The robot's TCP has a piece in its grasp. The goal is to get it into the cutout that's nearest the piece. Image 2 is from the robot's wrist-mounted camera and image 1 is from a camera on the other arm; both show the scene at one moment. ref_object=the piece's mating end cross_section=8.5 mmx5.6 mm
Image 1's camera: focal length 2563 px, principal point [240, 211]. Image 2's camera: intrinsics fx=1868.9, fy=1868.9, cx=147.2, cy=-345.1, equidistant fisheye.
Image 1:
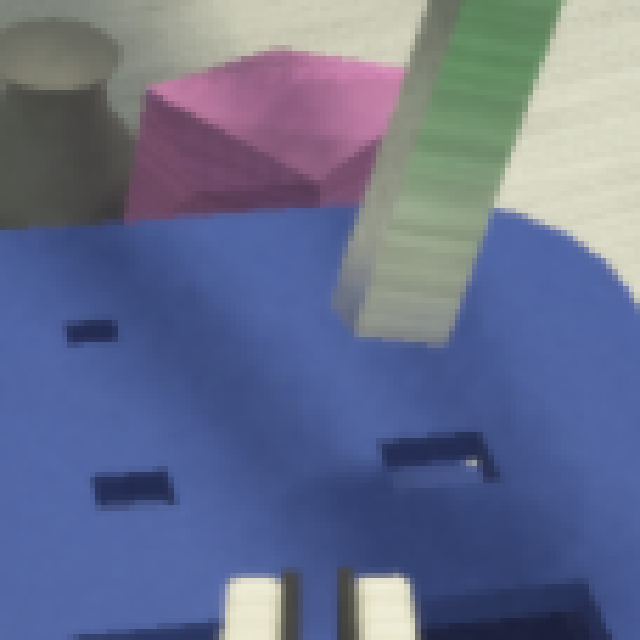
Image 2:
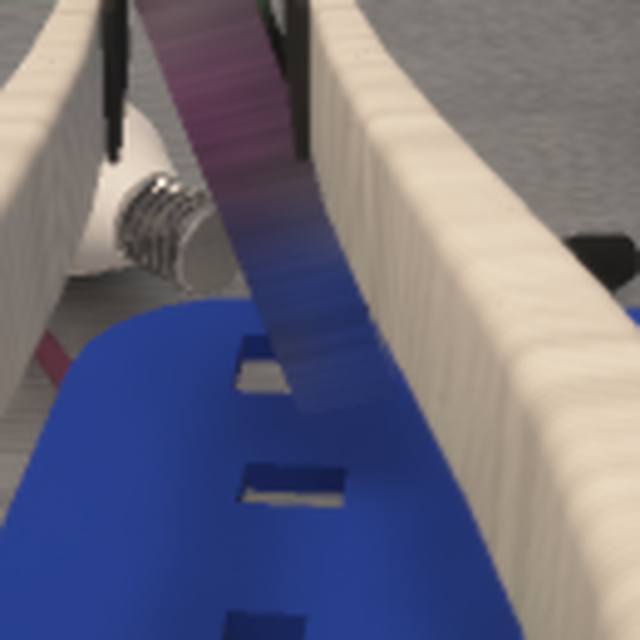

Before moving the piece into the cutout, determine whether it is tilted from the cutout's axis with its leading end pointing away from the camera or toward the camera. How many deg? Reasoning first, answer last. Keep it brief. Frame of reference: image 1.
If it were straight, the piece would be seen about 52° from end-on
It's seen about 69° from end-on
Its upper end leans 69 - 52 = 17° away from the camera, so its leading end points toward the camera
Final answer: toward, 17°

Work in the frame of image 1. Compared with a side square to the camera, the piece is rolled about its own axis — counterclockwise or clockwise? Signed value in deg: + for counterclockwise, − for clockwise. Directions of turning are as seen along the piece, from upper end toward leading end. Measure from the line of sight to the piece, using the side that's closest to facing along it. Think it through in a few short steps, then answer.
Across its leading end, its midline runs from [341, 318] to [433, 330]
Square to the camera, that would run from [338, 308] to [436, 341]
So it's rolled about 29° counterclockwise
Final answer: 29

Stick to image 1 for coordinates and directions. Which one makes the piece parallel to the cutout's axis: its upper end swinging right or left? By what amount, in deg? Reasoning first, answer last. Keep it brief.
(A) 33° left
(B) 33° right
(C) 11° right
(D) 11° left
Leading end at [387, 324]
20 mm back along its center line: [461, 102]
If it were straight, that would be at [411, 123]
The difference has a component of 46.6 px right
At about 12.72 px/mm, that's 46.6 / 12.72 = 3.7 mm
Its upper end leans asin(3.7 / 20) = 11° that way, so its leading end points left
Final answer: D

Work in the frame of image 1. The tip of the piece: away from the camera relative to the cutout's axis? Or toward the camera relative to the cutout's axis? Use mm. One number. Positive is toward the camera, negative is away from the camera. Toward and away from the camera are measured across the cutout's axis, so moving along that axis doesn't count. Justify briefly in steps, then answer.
Image 1: leading end at [387, 324], cutout at [438, 460]
Image 2: leading end at [348, 384], cutout at [292, 484]
Let g be the gap along the axis, d the offset away from image 1's camera, and s the offset to the right in image 1
s ≈ -5.7 mm
In image 1 it looks 10.4 mm out along the axis: 0.76 g + 0.65 d + 0.01 s = 10.4
In image 2 it looks 8.7 mm out along the axis: 0.82 g - 0.52 d + 0.25 s = 8.7
Solving: g = 12.9 mm, d = 0.9 mm
Final answer: -0.9

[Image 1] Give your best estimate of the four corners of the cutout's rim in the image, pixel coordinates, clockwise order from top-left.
[376, 441], [480, 431], [502, 480], [395, 491]

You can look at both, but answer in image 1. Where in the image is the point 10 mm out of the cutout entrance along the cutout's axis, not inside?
[451, 369]

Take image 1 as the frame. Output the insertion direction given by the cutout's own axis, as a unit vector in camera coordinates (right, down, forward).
[-0.06, 0.81, 0.58]

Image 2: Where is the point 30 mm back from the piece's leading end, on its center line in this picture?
[244, 111]

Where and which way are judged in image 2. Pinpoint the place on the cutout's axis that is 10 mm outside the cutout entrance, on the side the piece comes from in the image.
[293, 393]

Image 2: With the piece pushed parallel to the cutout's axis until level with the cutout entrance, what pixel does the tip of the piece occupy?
[345, 505]

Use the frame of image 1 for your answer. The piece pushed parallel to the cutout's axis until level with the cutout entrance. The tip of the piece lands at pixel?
[373, 444]
